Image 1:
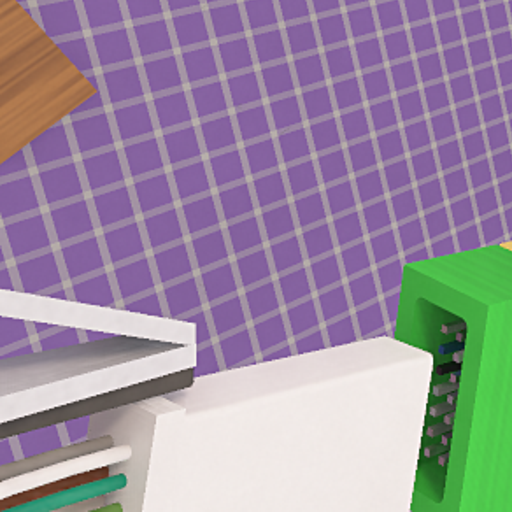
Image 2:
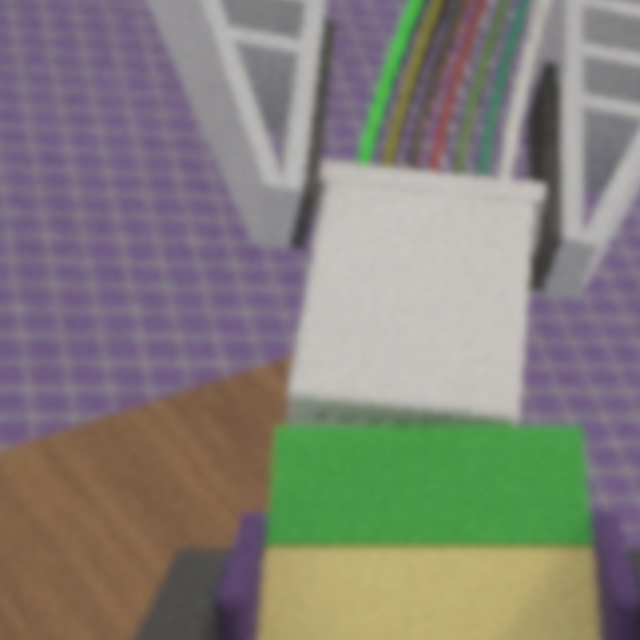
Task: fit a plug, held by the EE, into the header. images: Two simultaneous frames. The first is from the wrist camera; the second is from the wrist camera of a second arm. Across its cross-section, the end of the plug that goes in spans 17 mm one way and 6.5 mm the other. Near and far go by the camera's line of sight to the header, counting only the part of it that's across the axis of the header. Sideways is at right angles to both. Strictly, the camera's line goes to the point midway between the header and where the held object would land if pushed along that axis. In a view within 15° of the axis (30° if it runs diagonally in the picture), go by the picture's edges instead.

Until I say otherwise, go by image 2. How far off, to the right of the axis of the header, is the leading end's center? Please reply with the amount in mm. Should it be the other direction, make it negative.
-2
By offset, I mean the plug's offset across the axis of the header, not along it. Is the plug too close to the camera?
Yes.
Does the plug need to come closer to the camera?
No.
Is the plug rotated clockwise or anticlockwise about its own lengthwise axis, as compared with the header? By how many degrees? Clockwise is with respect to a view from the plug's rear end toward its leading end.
anticlockwise, 3.5 degrees
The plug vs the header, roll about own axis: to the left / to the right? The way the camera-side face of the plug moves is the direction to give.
right
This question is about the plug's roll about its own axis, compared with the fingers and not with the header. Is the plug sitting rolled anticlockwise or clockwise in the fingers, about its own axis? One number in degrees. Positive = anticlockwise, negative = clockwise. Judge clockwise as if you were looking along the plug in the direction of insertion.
-9.0
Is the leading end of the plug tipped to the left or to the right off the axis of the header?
left
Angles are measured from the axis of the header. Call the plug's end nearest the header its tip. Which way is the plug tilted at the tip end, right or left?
Left
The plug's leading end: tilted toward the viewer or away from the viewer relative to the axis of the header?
away
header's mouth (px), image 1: (429,400)
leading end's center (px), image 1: (394,439)
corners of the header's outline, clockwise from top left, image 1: (416,294), (468,320), (442,506), (391,474)
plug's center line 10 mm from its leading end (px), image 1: (294,472)
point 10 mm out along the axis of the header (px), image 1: (329,434)
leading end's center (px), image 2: (400,433)
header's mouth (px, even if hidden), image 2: (429,481)
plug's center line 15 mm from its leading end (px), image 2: (418,288)
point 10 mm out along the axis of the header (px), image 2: (429,384)
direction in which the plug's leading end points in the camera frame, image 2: [-0.09, 0.71, -0.70]
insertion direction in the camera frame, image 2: [0.00, 0.66, -0.75]
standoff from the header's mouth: 4 mm
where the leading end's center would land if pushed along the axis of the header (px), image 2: (400,473)
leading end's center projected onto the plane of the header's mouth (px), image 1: (432,425)
